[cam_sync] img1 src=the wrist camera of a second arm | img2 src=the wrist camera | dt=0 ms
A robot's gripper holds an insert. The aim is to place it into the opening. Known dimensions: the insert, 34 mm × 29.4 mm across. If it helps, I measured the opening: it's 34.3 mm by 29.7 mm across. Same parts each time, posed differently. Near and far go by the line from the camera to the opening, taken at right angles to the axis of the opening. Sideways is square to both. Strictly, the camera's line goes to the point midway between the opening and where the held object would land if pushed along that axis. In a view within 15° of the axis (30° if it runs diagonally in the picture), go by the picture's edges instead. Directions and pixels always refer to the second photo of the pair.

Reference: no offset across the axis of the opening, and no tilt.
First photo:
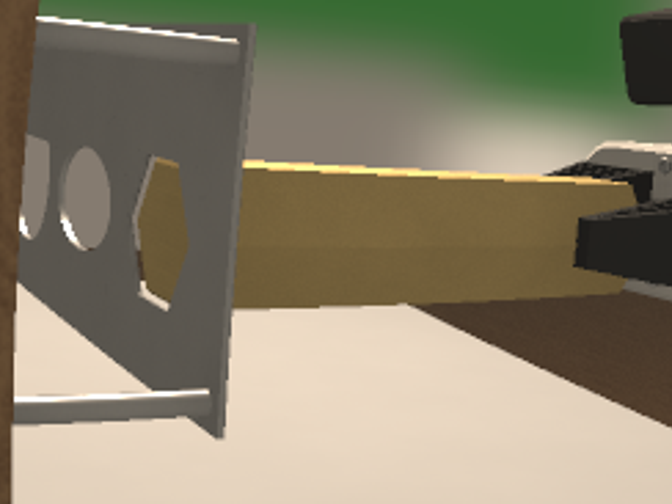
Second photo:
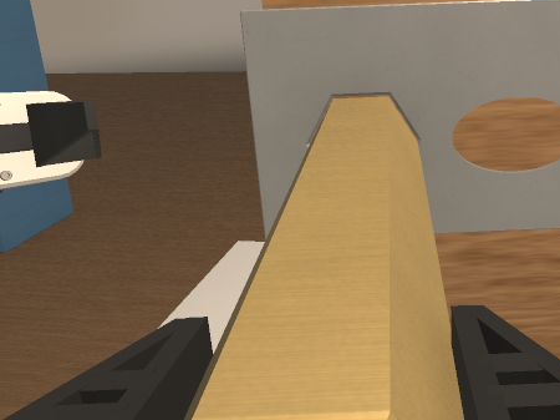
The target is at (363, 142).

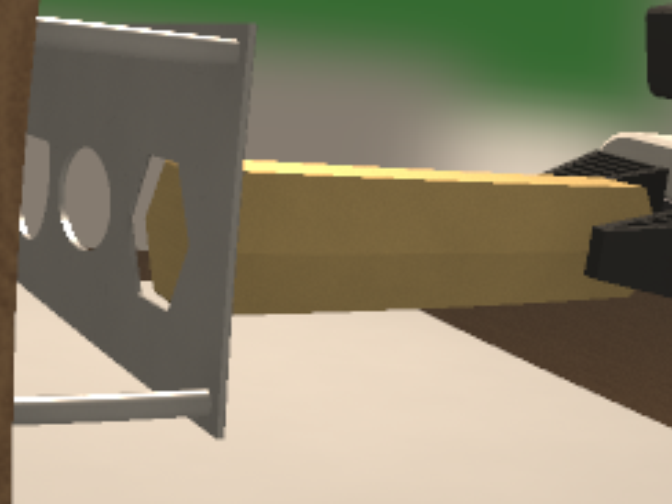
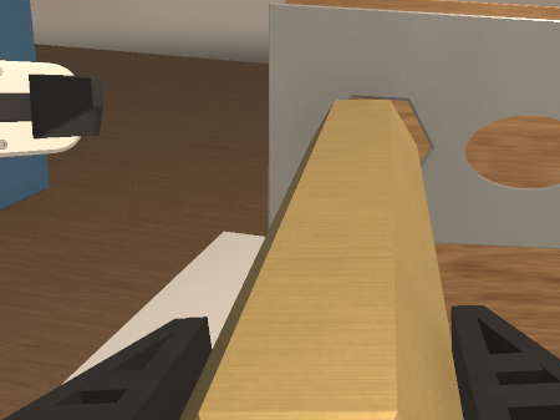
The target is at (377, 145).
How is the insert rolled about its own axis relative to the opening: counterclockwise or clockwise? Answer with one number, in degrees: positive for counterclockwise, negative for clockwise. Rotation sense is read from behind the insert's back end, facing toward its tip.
3
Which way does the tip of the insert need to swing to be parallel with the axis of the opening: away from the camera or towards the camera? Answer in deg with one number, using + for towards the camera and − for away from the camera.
0
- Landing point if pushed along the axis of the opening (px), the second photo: (363, 144)

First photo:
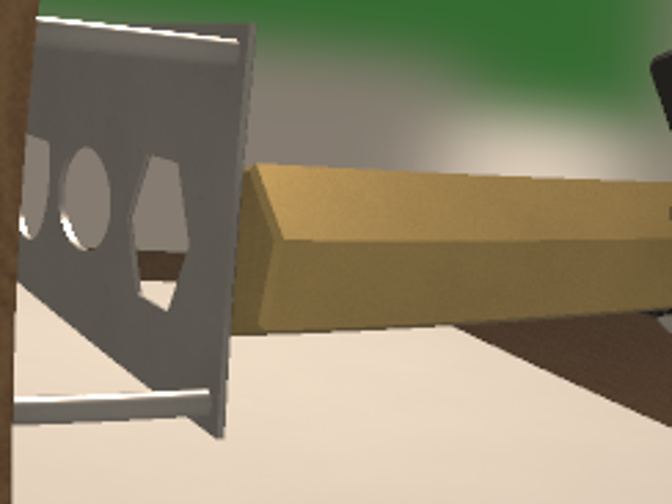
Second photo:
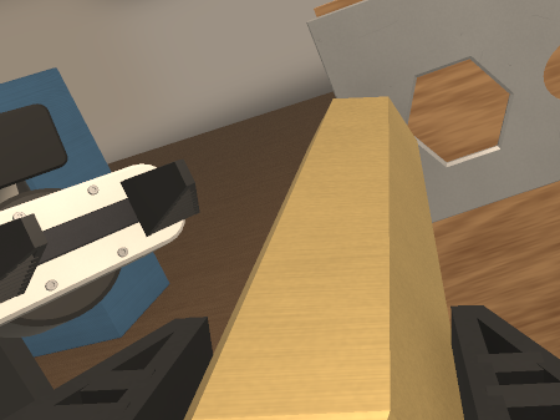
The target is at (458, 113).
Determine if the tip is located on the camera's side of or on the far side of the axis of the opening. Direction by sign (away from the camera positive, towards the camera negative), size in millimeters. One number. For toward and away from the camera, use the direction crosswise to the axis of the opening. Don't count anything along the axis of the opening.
4.7
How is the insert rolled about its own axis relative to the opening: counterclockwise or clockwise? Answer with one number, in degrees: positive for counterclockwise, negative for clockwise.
-17
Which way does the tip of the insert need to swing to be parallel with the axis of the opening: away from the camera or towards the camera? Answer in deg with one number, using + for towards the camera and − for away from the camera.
0
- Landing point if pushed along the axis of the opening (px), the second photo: (363, 141)

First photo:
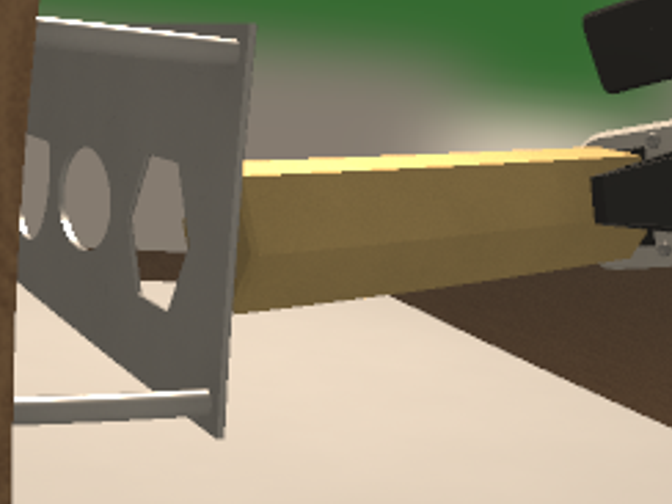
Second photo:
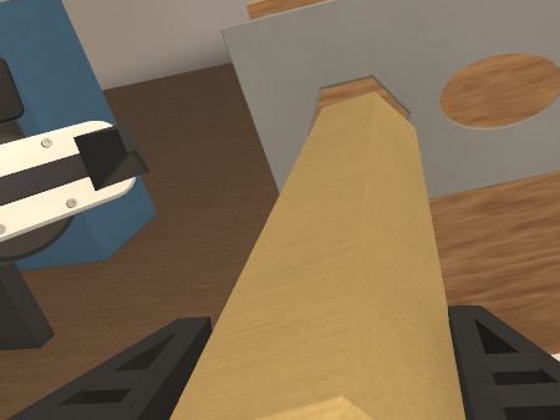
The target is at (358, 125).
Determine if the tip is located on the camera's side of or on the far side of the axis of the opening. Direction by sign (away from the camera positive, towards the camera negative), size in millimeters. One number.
0.3
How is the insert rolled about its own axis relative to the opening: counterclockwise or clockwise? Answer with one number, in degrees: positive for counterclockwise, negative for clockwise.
3
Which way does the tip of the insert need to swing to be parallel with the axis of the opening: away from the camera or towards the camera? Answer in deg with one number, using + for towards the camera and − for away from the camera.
5
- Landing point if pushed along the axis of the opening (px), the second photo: (366, 127)

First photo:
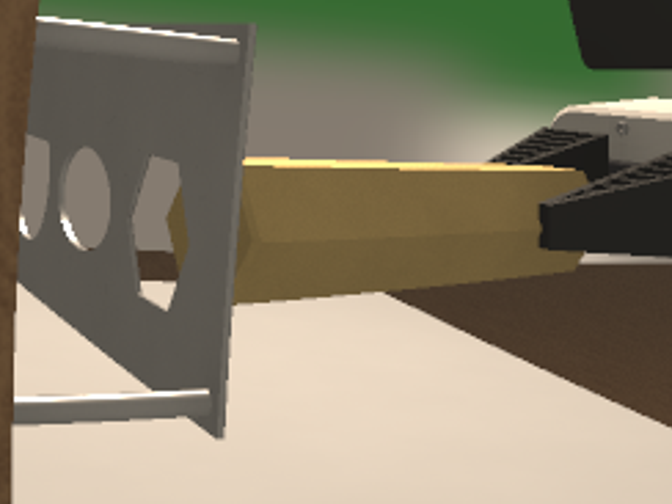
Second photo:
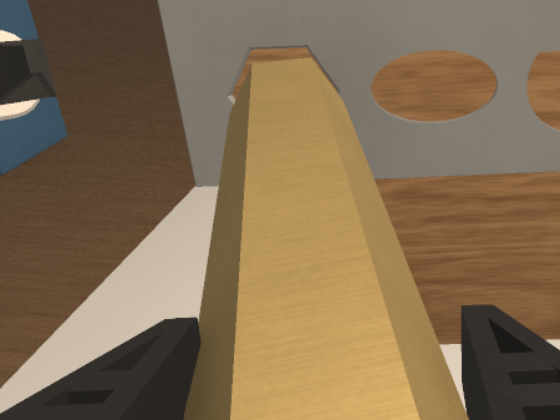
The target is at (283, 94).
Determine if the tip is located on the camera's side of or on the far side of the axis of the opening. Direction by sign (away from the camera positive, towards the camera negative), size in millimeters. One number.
-1.6
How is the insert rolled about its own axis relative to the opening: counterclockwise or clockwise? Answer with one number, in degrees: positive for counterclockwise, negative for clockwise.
0
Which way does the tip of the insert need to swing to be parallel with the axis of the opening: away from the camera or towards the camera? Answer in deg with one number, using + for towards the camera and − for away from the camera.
6
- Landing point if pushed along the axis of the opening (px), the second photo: (293, 93)
